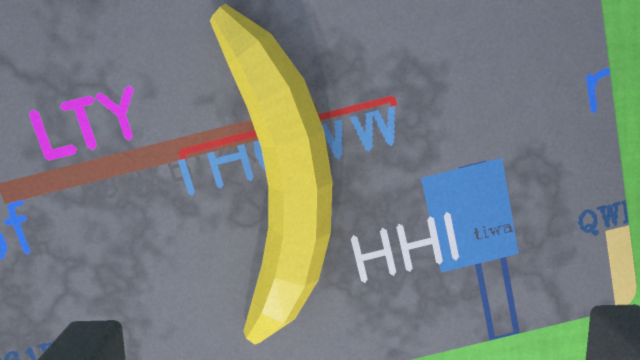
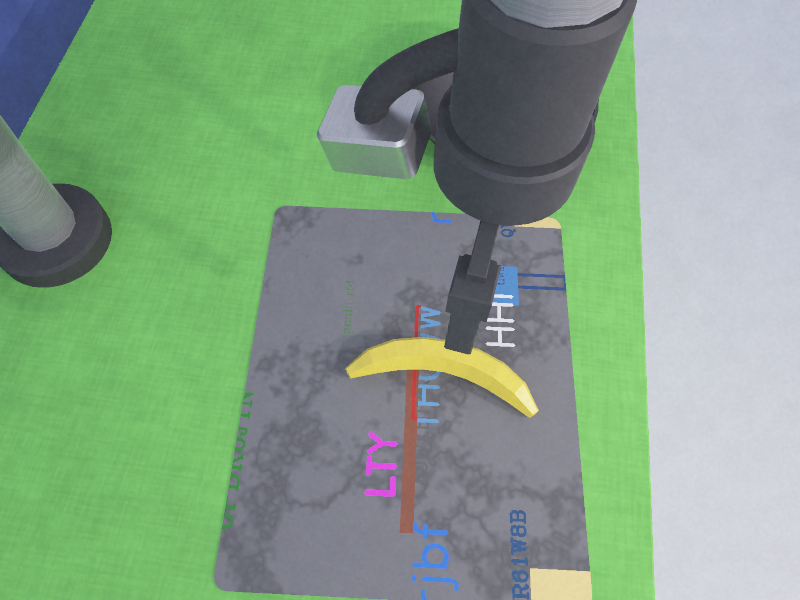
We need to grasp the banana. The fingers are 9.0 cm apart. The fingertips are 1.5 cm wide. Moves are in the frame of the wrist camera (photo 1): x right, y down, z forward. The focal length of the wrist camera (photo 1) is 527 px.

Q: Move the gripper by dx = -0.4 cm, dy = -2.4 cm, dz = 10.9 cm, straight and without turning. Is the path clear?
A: Yes
